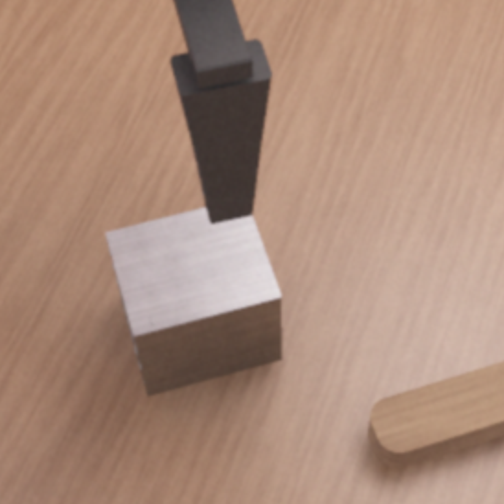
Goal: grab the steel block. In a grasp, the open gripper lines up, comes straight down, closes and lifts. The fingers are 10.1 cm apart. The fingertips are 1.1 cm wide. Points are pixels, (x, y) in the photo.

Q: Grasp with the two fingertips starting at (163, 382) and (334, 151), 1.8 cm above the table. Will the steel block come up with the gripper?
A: No.
